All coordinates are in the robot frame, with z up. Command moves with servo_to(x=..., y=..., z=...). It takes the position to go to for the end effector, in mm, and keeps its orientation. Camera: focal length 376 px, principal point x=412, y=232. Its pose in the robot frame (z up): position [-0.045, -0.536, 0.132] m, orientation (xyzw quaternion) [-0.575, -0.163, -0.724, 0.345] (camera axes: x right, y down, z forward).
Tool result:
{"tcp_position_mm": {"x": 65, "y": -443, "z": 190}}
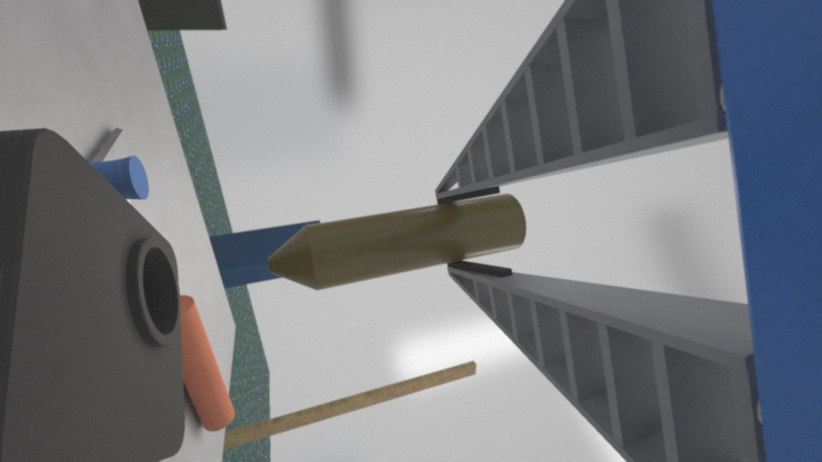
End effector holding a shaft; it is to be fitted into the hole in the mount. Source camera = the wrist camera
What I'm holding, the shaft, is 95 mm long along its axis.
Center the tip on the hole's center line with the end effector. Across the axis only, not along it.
servo_to(x=66, y=-444, z=190)
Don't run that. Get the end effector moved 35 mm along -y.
servo_to(x=65, y=-478, z=190)
